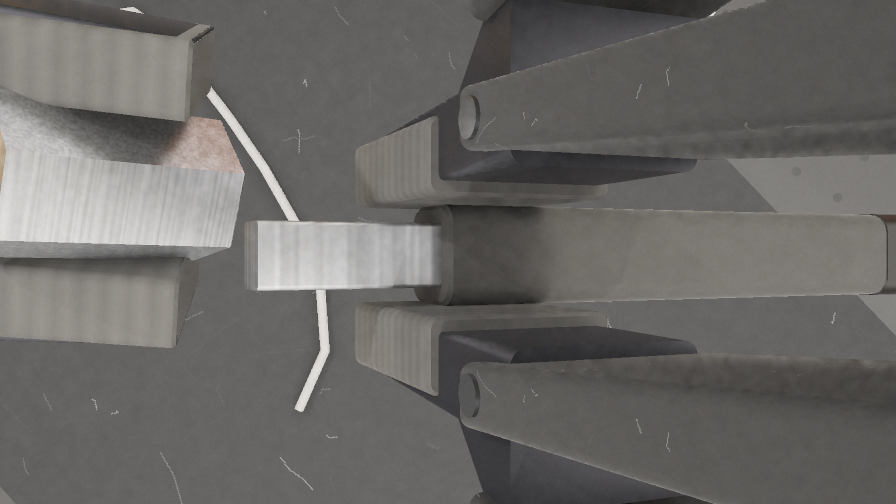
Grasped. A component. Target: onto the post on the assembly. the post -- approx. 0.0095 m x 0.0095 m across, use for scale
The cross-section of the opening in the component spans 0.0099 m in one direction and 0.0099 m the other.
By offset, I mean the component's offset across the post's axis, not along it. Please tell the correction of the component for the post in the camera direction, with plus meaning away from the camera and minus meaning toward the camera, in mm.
-4.0 mm

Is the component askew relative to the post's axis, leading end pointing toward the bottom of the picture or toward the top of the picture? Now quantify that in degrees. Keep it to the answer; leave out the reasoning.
down, 2 deg

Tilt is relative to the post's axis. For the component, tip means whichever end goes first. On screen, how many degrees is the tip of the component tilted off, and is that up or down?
2°, down

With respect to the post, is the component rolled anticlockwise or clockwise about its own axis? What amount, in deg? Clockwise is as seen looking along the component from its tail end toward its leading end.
clockwise, 19 deg

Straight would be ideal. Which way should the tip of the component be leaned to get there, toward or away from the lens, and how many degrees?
Toward the lens, 20°
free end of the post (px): [250, 255]
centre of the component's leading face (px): [209, 191]
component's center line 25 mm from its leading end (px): [17, 176]
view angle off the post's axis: 79 deg
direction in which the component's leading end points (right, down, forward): [0.72, 0.02, 0.69]
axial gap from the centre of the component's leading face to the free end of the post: 5.1 mm
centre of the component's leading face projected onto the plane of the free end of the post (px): [245, 193]
